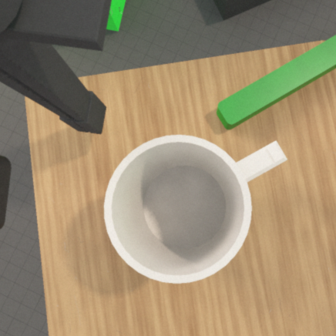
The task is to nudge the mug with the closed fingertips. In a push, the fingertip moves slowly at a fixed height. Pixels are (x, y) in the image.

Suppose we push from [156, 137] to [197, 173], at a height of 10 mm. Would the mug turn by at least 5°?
Yes
